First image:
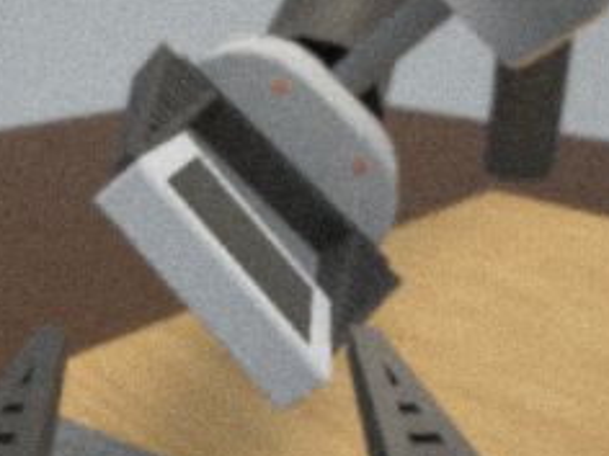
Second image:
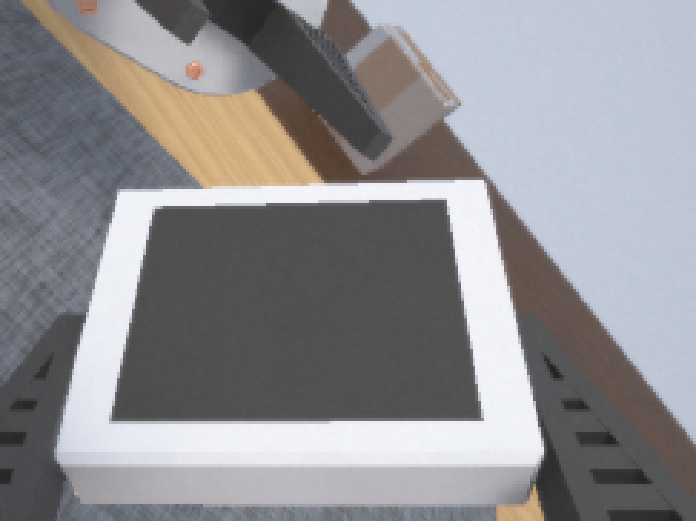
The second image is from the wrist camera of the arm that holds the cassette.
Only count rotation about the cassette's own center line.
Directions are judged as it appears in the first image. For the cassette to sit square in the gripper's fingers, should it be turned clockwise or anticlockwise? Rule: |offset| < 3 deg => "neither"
Anticlockwise
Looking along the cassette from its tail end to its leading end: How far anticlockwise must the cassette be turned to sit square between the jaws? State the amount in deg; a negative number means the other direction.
-4
